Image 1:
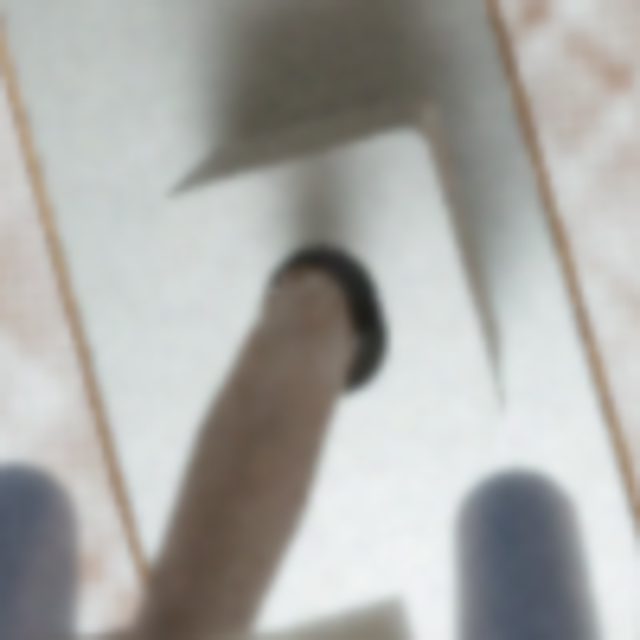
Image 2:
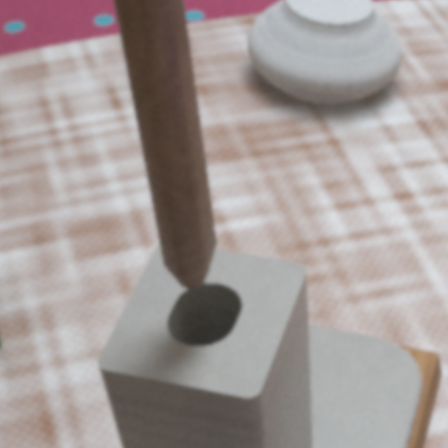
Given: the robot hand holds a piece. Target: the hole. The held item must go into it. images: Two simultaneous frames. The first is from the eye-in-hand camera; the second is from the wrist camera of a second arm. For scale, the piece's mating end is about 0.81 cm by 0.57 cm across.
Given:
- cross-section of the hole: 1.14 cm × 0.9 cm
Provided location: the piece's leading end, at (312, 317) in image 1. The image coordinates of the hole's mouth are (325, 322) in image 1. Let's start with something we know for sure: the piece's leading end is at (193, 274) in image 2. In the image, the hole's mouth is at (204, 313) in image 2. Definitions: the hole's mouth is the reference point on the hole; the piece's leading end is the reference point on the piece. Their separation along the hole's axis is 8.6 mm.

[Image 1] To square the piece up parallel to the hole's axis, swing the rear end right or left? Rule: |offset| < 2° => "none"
none
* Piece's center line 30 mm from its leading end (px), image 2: (159, 65)
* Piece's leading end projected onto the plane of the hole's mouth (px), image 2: (201, 322)
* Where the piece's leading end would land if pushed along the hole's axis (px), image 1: (318, 301)
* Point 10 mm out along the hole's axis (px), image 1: (318, 342)
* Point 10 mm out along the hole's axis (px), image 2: (196, 257)
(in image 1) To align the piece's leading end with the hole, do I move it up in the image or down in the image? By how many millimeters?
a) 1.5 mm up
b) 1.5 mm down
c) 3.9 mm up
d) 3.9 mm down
b
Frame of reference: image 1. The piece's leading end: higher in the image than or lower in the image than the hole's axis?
Higher
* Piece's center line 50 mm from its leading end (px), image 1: (265, 438)
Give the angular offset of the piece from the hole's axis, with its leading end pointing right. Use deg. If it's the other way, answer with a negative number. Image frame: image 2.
0
